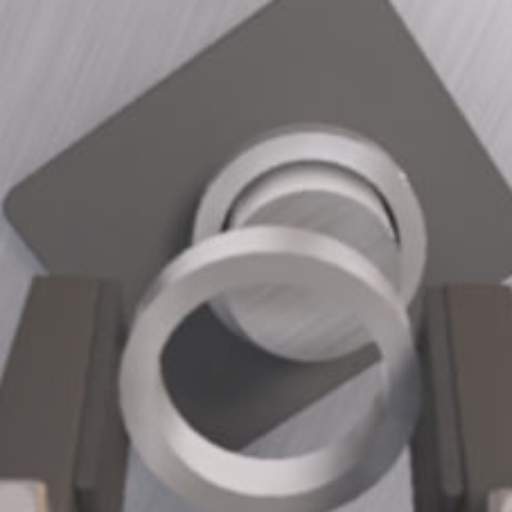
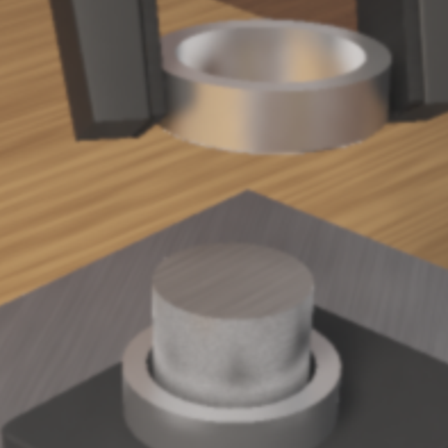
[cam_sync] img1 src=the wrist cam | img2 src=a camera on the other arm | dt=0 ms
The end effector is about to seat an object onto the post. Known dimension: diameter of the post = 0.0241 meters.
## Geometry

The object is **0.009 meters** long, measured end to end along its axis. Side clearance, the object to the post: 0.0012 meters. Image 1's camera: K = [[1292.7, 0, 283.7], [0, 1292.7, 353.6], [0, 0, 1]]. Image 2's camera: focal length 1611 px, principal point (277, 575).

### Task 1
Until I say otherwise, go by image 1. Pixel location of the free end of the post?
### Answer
(312, 277)
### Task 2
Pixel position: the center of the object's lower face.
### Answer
(271, 361)
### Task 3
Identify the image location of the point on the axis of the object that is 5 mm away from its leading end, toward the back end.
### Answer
(270, 379)
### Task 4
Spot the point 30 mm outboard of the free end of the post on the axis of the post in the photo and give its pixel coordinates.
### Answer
(321, 352)
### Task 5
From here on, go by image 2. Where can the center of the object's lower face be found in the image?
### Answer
(269, 113)
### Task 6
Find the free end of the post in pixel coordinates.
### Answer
(233, 279)
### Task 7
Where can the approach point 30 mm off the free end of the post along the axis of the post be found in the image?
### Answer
(236, 84)
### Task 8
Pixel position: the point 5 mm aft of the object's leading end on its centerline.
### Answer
(269, 78)
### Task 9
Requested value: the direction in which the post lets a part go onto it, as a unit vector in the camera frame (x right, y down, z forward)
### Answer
[-0.03, 0.78, 0.62]
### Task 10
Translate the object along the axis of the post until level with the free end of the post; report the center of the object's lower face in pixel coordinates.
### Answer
(264, 265)
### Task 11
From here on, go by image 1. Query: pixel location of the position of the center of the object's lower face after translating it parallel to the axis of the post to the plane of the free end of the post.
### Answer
(270, 300)
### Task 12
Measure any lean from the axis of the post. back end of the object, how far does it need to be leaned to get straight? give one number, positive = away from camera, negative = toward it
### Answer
-4°
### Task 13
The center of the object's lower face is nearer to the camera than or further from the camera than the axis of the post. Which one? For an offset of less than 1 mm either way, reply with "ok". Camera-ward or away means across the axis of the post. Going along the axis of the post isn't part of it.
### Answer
Further
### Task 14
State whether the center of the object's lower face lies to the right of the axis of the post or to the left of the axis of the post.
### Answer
Left
